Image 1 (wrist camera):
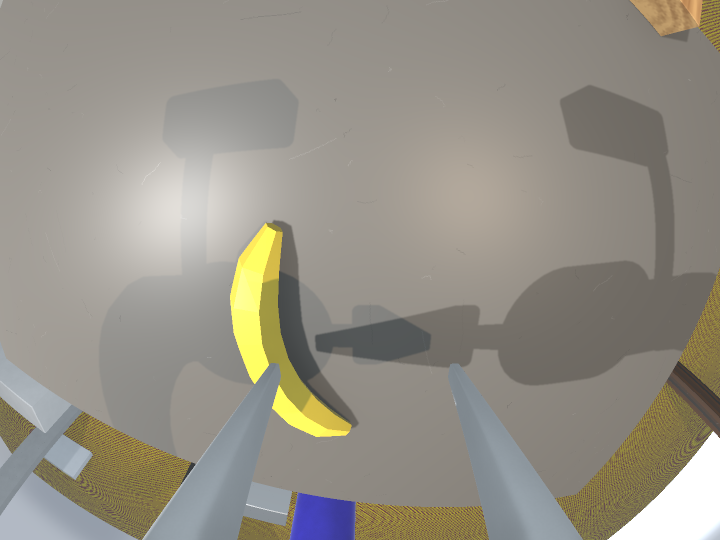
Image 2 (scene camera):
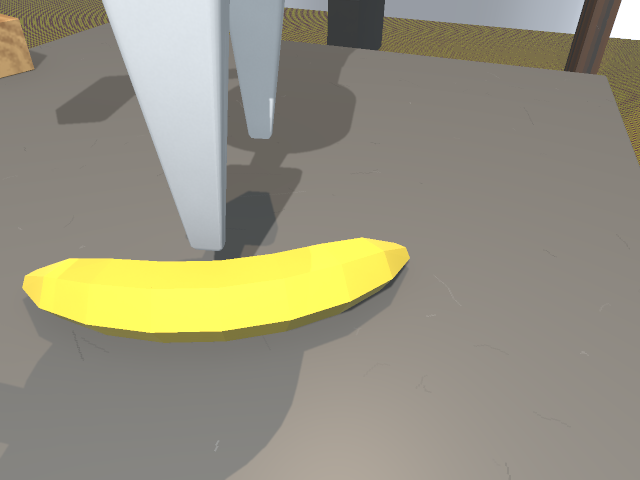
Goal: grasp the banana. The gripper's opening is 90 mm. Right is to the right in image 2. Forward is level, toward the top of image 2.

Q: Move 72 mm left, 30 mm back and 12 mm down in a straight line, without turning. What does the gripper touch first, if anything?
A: The banana
